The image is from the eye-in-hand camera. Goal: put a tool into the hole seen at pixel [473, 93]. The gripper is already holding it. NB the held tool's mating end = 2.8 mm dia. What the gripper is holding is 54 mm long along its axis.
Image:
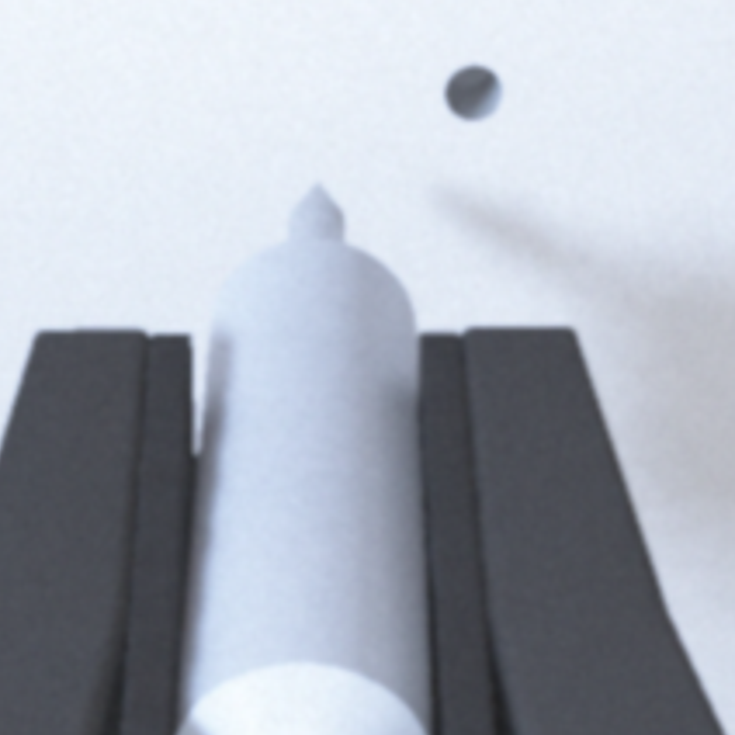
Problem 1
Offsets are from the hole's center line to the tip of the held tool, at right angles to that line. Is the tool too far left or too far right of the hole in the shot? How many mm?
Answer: Left, 8.7 mm
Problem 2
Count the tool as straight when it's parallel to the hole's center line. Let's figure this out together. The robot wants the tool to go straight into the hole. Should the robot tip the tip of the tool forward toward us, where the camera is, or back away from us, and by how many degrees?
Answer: Back away from us, 4 degrees.
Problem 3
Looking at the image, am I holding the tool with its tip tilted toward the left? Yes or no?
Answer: No
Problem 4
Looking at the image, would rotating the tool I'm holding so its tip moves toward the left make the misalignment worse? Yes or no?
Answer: No
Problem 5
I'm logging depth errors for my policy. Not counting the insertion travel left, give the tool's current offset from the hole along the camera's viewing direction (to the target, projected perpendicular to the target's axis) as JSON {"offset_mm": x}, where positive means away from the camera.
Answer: {"offset_mm": 1.5}
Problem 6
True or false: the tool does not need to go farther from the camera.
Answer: True
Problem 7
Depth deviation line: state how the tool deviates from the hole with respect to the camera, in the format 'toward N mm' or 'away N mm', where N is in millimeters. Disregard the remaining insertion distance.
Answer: away 1.5 mm
